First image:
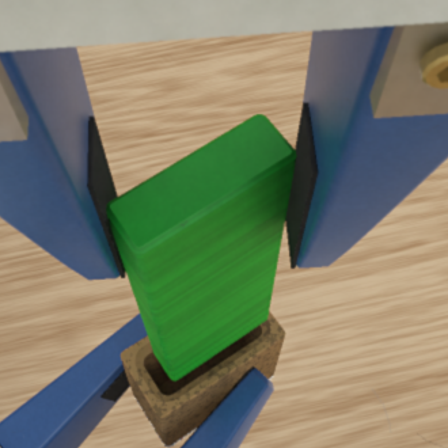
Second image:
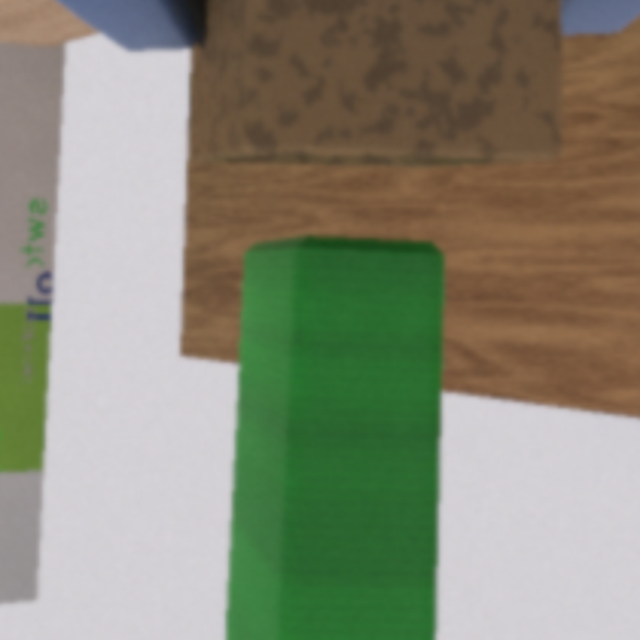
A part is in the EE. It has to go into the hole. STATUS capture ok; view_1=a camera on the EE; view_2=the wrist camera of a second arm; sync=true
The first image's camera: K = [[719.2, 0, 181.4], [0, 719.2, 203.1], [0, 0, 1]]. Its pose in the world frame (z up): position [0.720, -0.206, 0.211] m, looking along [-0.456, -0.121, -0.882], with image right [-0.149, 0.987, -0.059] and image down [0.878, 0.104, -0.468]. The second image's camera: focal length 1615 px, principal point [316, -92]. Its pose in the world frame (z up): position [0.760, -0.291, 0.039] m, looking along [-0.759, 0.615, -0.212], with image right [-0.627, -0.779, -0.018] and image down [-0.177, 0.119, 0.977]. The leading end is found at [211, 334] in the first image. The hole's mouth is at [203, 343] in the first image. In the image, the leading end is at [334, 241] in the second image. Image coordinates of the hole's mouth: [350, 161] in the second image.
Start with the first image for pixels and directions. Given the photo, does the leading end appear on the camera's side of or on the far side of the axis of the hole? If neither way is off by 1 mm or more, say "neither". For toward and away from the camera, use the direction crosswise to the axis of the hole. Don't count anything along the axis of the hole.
neither

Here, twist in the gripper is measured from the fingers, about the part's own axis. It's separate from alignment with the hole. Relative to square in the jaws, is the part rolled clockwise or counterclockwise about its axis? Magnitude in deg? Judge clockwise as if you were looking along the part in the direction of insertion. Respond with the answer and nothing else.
counterclockwise, 31°

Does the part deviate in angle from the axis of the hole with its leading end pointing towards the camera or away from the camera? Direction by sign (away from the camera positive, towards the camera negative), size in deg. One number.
3

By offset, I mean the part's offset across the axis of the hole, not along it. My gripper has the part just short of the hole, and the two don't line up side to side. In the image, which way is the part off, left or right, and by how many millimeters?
Right, 2.0 mm
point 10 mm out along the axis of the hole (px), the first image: [203, 330]
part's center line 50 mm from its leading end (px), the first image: [206, 259]
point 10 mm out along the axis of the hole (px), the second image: [347, 304]
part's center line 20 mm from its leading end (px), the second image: [323, 535]
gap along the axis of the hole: 0.0058 m
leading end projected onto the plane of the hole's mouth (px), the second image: [336, 161]
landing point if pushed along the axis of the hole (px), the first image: [211, 341]

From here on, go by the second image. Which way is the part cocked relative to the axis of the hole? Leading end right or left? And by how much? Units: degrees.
right, 1°

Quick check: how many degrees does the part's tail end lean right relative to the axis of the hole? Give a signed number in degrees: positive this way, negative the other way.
-1
